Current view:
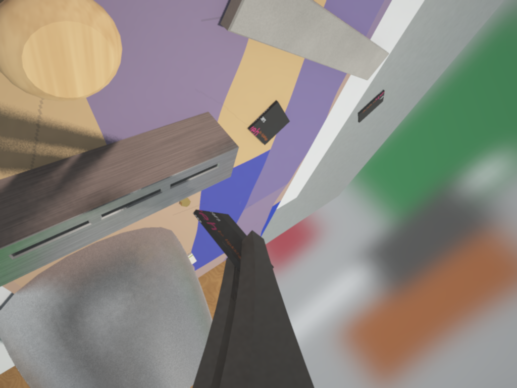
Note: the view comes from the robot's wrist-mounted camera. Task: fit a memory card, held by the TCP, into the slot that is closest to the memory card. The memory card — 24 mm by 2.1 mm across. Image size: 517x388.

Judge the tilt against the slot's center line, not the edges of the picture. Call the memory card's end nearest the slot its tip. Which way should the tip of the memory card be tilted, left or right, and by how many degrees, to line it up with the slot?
Right, 3 degrees
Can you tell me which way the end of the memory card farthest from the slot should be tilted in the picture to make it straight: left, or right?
Left
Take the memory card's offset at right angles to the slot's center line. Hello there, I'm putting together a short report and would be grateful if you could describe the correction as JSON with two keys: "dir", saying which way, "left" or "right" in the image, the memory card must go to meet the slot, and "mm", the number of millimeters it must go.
{"dir": "right", "mm": 4}
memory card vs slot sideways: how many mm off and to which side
4 mm, left
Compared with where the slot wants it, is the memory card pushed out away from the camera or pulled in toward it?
Pulled in
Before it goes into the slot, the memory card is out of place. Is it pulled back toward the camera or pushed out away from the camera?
Pulled back
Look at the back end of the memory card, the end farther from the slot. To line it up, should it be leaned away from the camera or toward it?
Away
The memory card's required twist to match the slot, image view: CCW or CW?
CCW
